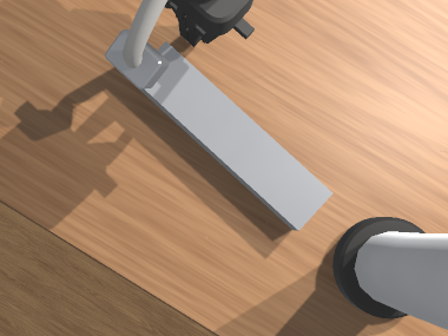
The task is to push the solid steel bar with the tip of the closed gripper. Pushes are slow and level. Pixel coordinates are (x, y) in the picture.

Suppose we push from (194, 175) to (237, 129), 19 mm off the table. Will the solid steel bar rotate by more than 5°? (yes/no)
no
